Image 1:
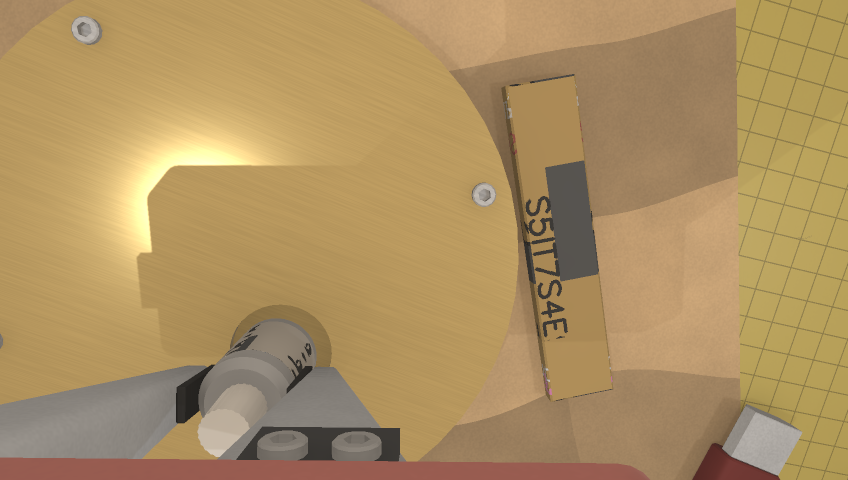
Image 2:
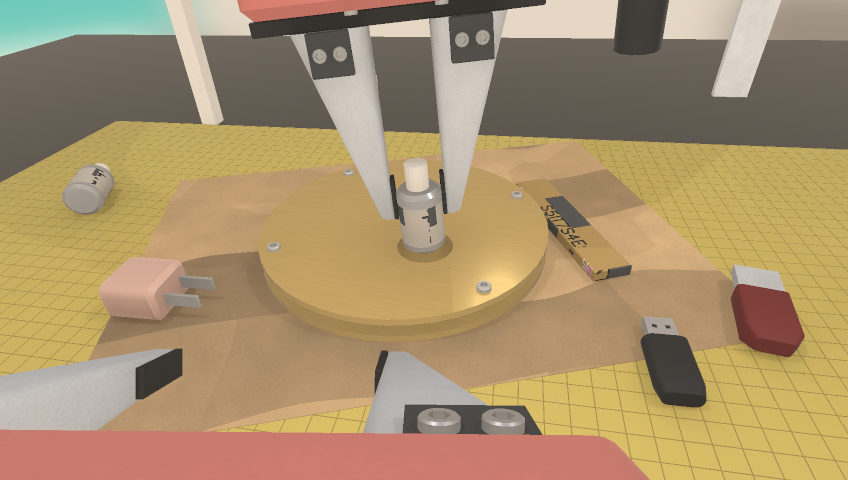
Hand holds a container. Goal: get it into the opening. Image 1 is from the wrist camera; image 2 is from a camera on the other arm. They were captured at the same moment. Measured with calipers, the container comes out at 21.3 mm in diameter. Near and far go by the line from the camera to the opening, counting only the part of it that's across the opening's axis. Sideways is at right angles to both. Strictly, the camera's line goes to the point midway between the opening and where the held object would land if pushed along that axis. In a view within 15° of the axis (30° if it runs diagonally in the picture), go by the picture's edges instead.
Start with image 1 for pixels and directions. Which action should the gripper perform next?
Tilt the container's tail end 4° right, pivoting on its leading end. Then push it straight in.
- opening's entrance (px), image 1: (281, 353)
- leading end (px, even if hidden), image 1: (279, 353)
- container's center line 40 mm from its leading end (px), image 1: (231, 423)
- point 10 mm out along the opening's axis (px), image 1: (274, 367)
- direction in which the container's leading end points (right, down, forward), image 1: [-0.01, -0.16, 0.99]
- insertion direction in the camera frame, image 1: [-0.08, -0.16, 0.98]
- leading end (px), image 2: (424, 243)
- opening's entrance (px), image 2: (425, 245)
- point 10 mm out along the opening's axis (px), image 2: (424, 229)
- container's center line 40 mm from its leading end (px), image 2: (416, 171)
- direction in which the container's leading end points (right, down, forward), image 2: [0.10, 0.82, 0.57]
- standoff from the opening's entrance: 1.3 mm
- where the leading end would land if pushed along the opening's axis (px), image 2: (424, 245)
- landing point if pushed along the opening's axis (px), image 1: (280, 351)
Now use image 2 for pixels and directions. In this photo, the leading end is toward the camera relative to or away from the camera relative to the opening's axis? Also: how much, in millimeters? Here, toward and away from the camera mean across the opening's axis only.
away, 0.5 mm
